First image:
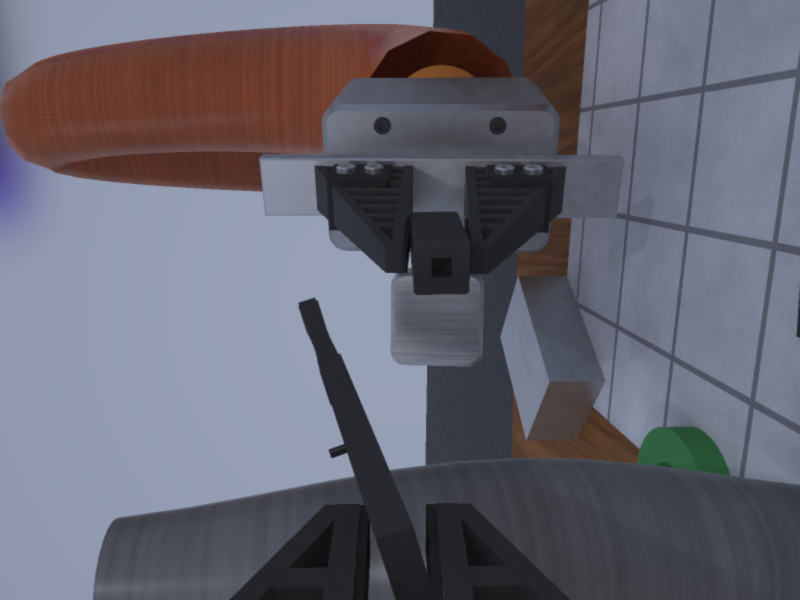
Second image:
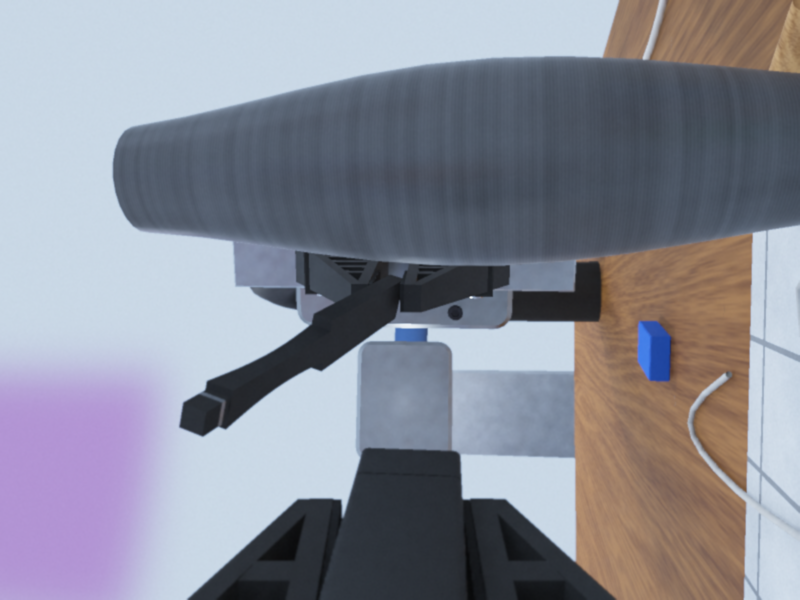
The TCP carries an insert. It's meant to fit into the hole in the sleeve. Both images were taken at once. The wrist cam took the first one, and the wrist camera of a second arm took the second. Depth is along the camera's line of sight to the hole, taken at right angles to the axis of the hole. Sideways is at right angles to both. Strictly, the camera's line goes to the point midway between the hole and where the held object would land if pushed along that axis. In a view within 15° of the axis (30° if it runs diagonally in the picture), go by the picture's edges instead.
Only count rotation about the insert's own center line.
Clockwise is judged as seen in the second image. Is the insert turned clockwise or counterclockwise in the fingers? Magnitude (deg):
clockwise, 14 degrees
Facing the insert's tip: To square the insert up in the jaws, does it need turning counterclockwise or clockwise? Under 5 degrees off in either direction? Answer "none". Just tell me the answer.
counterclockwise
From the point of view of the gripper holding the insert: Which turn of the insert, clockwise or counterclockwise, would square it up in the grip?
clockwise
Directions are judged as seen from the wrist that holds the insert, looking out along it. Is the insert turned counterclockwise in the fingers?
yes
